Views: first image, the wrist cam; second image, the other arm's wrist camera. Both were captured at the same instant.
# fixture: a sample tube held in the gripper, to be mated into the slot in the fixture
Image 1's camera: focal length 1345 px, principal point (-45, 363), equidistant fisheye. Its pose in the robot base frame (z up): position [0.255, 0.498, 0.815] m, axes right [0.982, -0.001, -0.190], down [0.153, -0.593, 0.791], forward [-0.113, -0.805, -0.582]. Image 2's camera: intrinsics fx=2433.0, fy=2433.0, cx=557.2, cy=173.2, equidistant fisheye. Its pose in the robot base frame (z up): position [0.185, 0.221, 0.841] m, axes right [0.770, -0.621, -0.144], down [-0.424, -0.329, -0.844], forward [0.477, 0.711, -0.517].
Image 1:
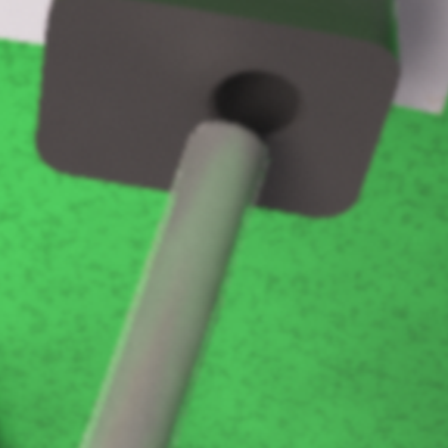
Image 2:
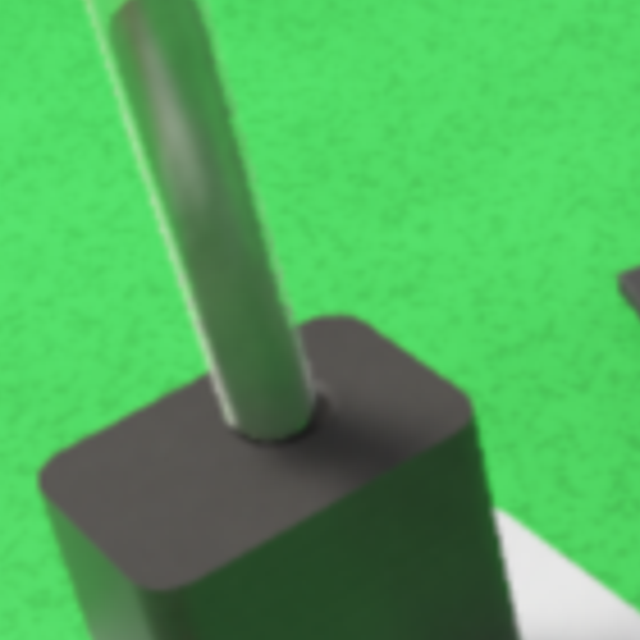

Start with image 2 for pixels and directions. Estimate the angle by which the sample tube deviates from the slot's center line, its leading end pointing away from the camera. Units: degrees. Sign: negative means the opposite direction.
22
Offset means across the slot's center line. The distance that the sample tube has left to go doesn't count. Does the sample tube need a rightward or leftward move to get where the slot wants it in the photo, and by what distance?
Rightward, 1.0 mm
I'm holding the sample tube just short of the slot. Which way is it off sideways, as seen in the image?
Left.
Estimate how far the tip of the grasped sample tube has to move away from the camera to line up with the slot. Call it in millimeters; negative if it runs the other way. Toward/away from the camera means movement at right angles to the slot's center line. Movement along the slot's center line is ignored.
3.2
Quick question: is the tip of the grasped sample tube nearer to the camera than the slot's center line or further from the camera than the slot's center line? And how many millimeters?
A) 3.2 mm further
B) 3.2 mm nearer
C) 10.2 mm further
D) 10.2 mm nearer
B
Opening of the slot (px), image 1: (256, 107)
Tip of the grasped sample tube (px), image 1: (231, 142)
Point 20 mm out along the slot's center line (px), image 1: (248, 240)
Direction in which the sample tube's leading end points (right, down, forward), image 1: [0.35, -0.90, 0.25]
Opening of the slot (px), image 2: (283, 411)
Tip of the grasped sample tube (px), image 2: (271, 404)
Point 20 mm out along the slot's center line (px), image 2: (239, 242)
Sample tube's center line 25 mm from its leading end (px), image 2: (225, 258)
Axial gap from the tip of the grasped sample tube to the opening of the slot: 3.5 mm
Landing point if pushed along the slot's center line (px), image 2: (278, 432)
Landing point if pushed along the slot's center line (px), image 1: (233, 121)
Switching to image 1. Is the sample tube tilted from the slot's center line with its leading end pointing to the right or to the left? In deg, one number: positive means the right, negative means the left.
12
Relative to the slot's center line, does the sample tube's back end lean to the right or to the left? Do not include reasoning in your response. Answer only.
Left
